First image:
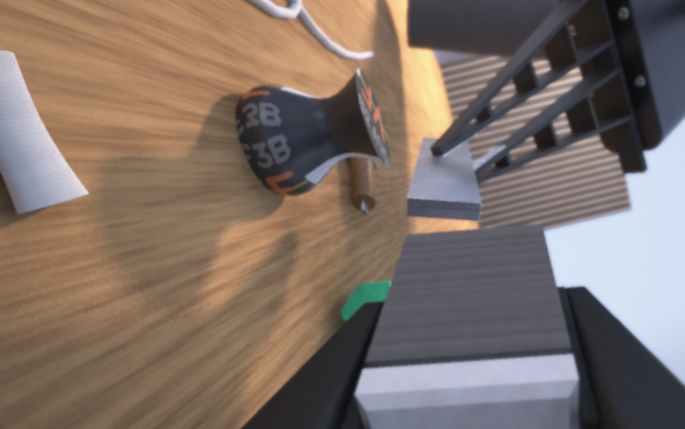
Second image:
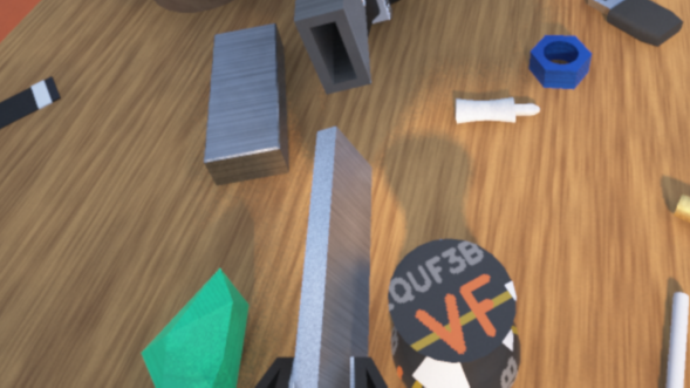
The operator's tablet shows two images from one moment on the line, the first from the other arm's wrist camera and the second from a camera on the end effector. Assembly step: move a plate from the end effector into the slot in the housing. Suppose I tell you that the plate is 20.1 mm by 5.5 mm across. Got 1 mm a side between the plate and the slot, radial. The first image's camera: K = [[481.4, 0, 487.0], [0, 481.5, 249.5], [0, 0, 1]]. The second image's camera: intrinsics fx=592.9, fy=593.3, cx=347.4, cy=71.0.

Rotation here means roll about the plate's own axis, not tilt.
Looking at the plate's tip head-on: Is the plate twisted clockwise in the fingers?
yes
